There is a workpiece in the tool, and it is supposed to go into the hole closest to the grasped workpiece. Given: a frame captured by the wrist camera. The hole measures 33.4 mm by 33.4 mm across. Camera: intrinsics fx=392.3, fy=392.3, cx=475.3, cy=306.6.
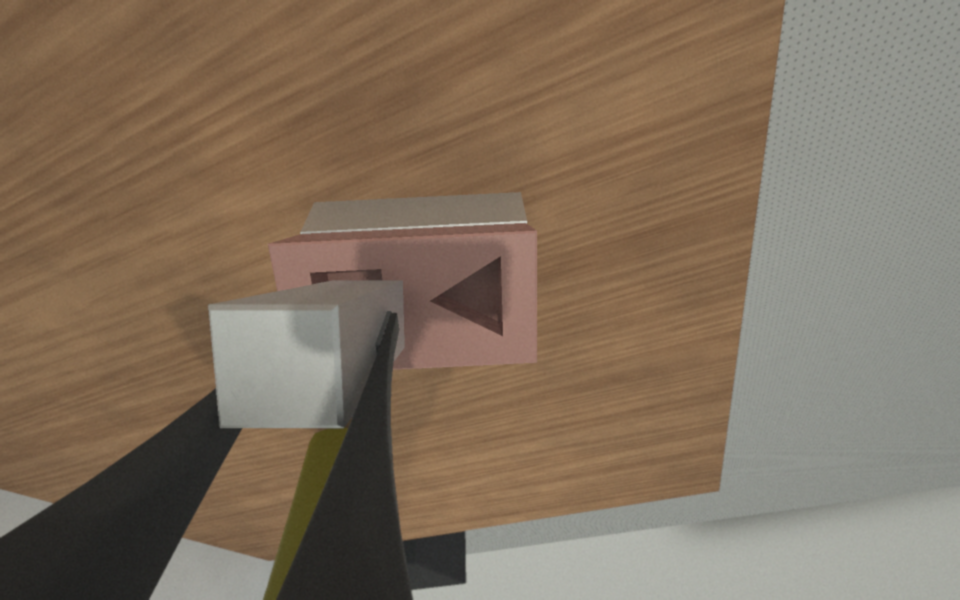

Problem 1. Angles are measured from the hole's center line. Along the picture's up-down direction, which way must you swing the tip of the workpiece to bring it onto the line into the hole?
Upward
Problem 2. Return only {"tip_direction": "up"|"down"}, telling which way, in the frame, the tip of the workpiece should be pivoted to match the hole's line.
{"tip_direction": "up"}
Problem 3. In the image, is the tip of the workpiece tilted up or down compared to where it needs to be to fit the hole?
down
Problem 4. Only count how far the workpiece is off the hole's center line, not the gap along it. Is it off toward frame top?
No
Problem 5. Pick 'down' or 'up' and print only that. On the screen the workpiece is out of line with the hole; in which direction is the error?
down
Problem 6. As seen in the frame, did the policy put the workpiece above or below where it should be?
Below
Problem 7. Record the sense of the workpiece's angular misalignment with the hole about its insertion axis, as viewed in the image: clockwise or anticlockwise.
clockwise
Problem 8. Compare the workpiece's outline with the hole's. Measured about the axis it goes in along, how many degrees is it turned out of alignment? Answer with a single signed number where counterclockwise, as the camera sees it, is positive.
-2.8 degrees
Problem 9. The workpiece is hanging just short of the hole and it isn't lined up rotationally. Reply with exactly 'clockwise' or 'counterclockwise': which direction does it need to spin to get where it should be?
counterclockwise
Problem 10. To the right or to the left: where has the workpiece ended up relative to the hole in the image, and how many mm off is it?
To the right, 12 mm
